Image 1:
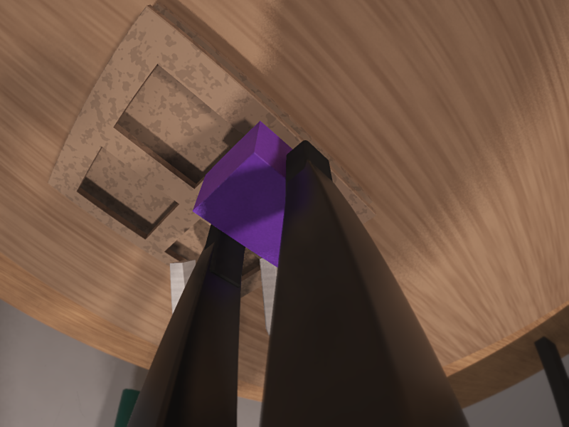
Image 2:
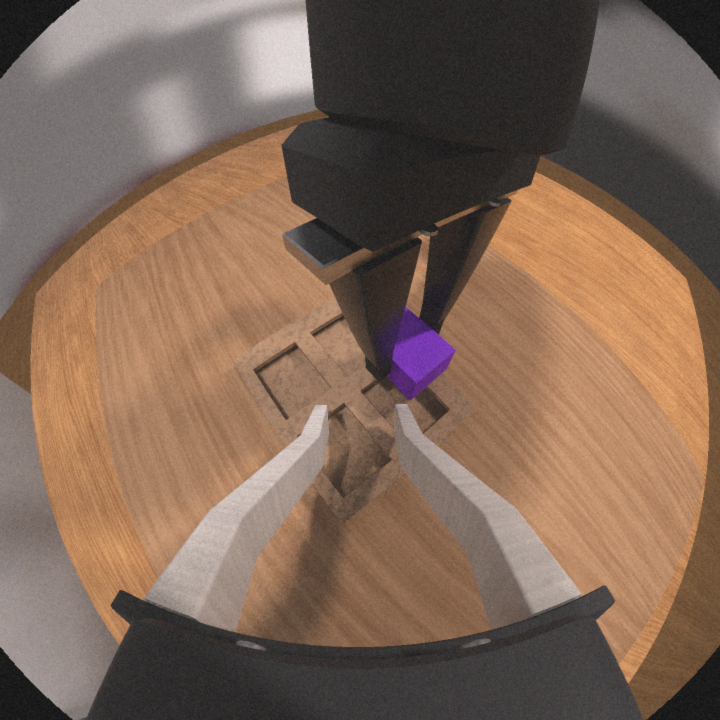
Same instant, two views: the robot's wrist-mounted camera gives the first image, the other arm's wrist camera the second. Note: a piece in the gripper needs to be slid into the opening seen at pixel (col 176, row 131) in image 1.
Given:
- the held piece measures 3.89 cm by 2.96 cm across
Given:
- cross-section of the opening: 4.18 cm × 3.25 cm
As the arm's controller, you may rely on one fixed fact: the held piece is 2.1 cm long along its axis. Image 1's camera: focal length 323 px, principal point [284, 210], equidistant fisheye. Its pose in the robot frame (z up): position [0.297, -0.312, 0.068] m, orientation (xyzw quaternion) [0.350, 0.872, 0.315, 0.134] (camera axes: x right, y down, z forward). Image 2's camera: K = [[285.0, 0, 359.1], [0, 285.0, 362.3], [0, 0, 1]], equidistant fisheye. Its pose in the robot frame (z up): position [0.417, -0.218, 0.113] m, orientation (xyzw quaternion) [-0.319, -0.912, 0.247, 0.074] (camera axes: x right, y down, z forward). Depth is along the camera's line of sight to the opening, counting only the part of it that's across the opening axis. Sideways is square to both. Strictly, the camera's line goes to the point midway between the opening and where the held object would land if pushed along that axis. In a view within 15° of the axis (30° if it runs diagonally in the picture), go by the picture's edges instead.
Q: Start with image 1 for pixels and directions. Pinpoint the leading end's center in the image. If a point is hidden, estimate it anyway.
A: [272, 181]
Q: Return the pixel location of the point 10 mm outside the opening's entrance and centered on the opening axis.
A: [167, 144]
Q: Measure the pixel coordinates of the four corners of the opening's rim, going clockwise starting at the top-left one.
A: [157, 63], [246, 138], [194, 189], [113, 127]
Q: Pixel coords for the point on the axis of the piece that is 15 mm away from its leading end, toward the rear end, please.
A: [270, 208]
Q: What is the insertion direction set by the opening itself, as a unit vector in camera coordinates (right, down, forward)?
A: [0.01, -0.64, 0.77]
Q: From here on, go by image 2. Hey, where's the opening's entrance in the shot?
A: [348, 339]
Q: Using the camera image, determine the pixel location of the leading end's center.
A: [405, 361]
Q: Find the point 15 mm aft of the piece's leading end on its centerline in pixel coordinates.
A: [408, 347]
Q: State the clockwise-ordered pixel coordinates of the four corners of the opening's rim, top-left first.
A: [309, 332], [349, 308], [389, 347], [347, 377]
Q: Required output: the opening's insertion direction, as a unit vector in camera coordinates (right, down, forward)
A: [0.02, 0.50, 0.87]
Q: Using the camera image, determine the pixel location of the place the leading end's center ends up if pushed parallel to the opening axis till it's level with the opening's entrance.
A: [403, 367]
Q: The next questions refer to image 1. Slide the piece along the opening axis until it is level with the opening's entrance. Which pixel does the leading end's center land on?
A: [273, 170]
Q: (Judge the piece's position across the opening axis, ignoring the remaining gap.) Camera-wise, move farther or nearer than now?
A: Nearer
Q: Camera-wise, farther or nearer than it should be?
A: Farther
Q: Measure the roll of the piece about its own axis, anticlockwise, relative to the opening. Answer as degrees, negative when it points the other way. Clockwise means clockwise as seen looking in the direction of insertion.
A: +1
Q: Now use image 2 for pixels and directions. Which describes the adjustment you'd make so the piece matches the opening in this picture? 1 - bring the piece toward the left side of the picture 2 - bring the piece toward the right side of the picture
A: 1
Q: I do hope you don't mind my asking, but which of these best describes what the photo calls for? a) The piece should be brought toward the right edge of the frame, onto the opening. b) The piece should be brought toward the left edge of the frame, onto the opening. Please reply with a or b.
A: b
